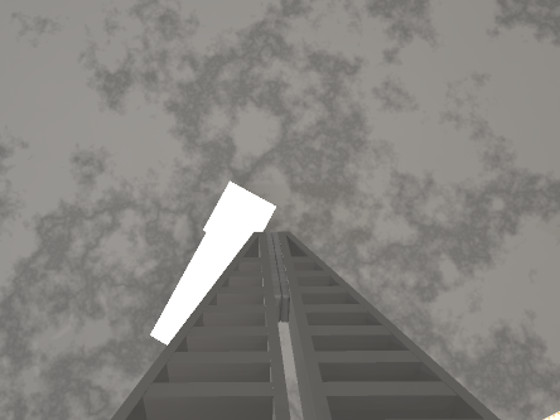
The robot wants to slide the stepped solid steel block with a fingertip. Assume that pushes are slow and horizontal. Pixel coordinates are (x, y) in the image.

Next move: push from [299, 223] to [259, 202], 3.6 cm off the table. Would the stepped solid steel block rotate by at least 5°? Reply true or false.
true
